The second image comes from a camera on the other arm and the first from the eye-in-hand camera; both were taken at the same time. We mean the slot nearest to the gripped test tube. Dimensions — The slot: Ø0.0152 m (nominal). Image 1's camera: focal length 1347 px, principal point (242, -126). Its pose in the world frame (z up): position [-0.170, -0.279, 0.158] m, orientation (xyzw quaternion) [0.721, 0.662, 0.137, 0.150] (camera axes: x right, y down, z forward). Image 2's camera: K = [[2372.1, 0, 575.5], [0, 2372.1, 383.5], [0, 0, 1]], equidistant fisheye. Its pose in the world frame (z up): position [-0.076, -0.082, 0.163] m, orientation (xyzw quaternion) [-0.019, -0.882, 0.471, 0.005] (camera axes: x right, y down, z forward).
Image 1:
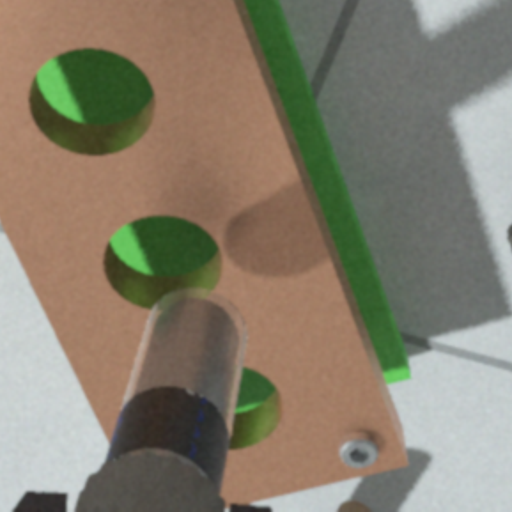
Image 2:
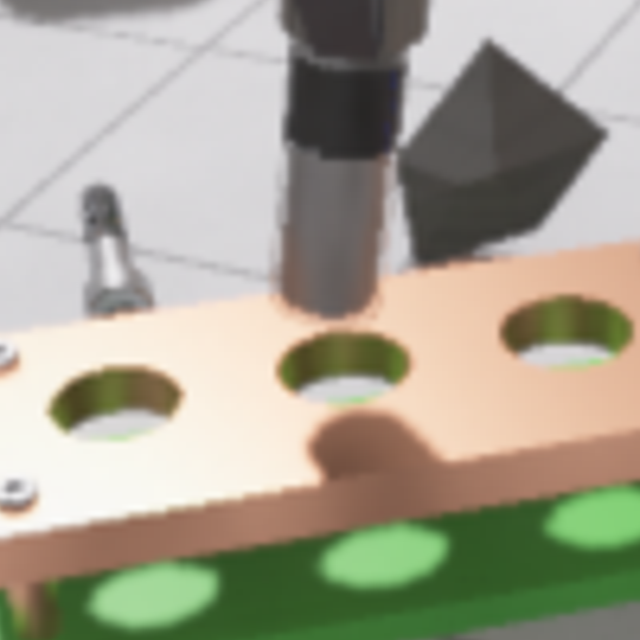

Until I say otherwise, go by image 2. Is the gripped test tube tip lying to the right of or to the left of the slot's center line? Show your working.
Tip at (325, 305), slot at (343, 366)
Gap along the axis ≈ 10.7 mm
Pushed straight in, it lands at (332, 390)
Its miss has a component of 13.2 px to the left
Scale that way ≈ 9.22 px/mm
Offset = 13.2 / 9.22 = 1.4 mm
Final answer: Left

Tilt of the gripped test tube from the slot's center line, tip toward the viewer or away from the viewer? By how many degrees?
5° toward

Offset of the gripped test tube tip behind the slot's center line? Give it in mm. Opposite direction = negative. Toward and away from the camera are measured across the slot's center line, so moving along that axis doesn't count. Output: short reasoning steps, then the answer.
Image 2: tip at (325, 305), slot at (343, 366)
Image 1: tip at (198, 327), slot at (163, 264)
Let g be the gap along the axis, d the offset away from image 2's camera, and s the offset to the right in image 2
s ≈ -1.4 mm
In image 2 it looks 6.5 mm out along the axis: 0.84 g + 0.55 d = 6.5
In image 1 it looks 4.8 mm across the axis (right is positive): -0.97 d - 0.26 s = 4.8
Solving: g = 10.7 mm, d = -4.6 mm
Final answer: -4.6

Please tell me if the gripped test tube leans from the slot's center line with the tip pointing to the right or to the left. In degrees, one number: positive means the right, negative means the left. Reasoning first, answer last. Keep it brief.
Tip at (325, 305)
20 mm back along its center line: (341, 130)
If it were straight, that would be at (312, 137)
The difference has a component of 29.5 px to the right
At about 9.89 px/mm, that's 29.5 / 9.89 = 3.0 mm
Its back end leans asin(3.0 / 20) = 9° that way, so its tip points to the left
Final answer: -9
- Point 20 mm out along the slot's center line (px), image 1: (153, 381)
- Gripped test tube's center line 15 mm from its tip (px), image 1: (178, 409)
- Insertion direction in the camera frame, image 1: [0.00, -0.40, 0.92]
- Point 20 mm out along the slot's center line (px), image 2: (331, 206)
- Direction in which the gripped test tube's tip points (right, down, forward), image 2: [-0.13, 0.88, 0.46]
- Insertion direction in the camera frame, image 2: [0.01, 0.83, 0.56]
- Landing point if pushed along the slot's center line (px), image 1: (200, 267)
